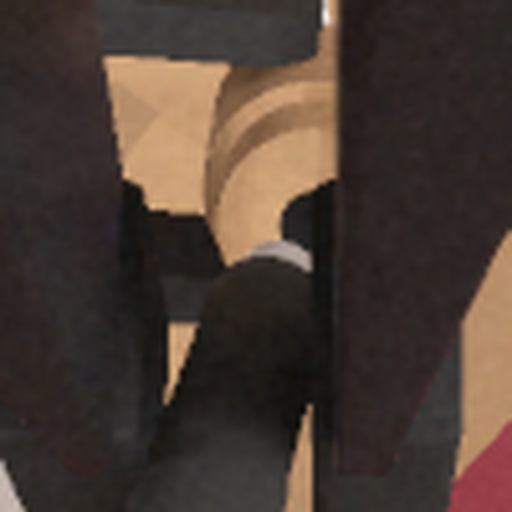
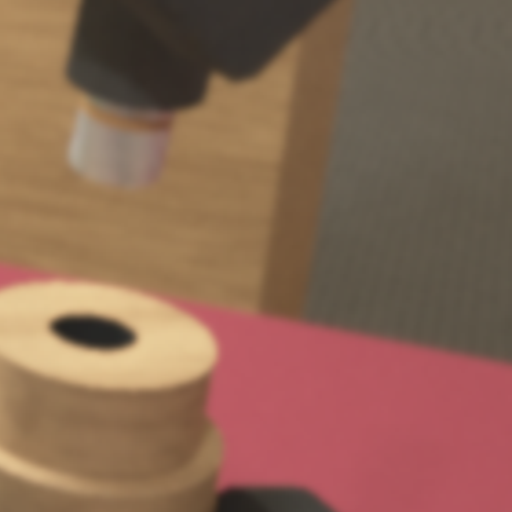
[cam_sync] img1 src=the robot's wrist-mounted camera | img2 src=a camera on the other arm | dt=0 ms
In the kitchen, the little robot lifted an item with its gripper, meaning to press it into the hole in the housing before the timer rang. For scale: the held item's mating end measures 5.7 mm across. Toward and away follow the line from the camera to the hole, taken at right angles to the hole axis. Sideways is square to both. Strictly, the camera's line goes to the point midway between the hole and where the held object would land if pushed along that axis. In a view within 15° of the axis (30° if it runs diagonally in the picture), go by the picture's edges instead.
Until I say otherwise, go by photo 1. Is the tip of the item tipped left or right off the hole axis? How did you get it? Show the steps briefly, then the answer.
Tip at (279, 274)
30 mm back along its center line: (213, 485)
If it were straight, that would be at (269, 472)
The difference has a component of 55.4 px left
At about 16.63 px/mm, that's 55.4 / 16.63 = 3.3 mm
Its back end leans asin(3.3 / 30) = 6° that way, so its tip points right
Answer: right
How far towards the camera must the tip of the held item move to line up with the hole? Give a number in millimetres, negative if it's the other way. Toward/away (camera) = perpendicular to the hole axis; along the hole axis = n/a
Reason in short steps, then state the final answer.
Photo 1: tip at (279, 274), hole at (317, 225)
Photo 2: tip at (114, 168), hole at (93, 331)
Let g be the gap along the axis, d the offset away from photo 1's camera, and s the offset to the right in photo 1
s ≈ -2.7 mm
In photo 1 it looks 3.6 mm out along the axis: 0.37 g + 0.93 d + 0.02 s = 3.6
In photo 2 it looks 10.8 mm out along the axis: 0.9 g + 0.2 d + 0.39 s = 10.8
Solving: g = 13.5 mm, d = -1.4 mm
Answer: -1.4
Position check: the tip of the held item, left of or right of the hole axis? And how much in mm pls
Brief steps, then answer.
Tip at (279, 274), hole at (317, 225)
Gap along the axis ≈ 13.5 mm
Pushed straight in, it lands at (283, 207)
Its miss has a component of 34.7 px left
Scale that way ≈ 12.65 px/mm
Offset = 34.7 / 12.65 = 2.7 mm
Answer: left, 2.7 mm
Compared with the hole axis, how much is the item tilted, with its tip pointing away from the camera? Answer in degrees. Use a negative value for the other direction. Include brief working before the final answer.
If it were straight, the item would be seen about 23° from end-on
It's seen about 26° from end-on
Its back end leans 26 - 23 = 3° farther from the camera, so its tip points closer to the camera
Answer: -3
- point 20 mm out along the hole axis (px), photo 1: (316, 331)
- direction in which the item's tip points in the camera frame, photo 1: [0.11, -0.50, 0.86]
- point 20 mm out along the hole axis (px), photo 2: (130, 60)
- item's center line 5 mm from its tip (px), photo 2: (130, 99)
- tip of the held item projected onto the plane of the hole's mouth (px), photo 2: (89, 351)
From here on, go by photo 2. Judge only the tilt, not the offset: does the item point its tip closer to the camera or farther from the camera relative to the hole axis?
farther
